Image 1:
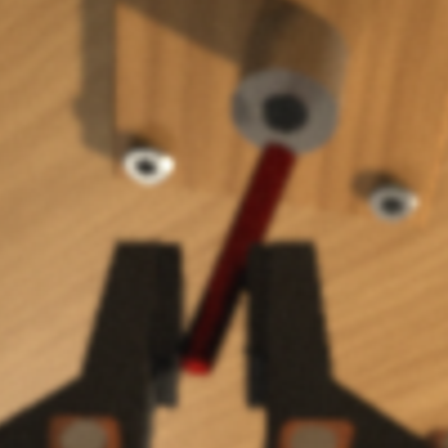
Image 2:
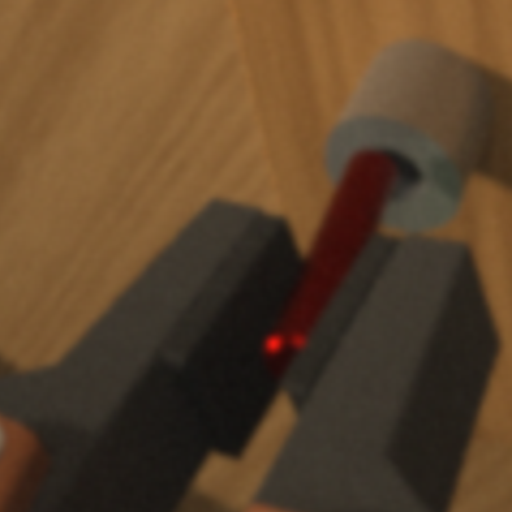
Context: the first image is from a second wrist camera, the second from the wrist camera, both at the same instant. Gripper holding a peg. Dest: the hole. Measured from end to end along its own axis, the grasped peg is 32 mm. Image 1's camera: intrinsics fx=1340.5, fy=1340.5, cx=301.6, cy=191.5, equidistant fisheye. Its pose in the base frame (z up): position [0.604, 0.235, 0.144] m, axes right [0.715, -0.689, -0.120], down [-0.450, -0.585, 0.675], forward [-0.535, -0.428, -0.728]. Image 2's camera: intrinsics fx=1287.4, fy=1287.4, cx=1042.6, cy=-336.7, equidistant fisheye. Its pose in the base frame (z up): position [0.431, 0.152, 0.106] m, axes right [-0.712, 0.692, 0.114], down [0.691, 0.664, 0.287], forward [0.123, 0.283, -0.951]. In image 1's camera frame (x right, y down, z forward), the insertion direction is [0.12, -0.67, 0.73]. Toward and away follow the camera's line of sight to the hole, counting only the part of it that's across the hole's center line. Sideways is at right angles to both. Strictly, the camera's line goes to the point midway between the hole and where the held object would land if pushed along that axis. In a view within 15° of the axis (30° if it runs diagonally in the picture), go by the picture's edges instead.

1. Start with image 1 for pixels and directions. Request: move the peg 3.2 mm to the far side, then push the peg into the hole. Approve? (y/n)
No. That move goes the wrong way. Tilt the peg's rear end 9° right and 14° to the near side, pivoting on its tip. Move the peg 3.2 mm to the near side. Then push it straight in.
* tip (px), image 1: (280, 151)
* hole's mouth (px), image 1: (284, 113)
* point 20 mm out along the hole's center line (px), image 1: (261, 225)
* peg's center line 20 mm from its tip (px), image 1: (226, 283)
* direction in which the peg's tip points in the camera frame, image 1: [0.30, -0.79, 0.54]
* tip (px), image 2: (372, 170)
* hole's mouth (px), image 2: (392, 175)
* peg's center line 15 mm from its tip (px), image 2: (339, 251)
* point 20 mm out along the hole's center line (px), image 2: (323, 325)
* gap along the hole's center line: 3.5 mm
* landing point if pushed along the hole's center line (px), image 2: (383, 147)
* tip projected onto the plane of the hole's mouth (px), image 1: (284, 133)
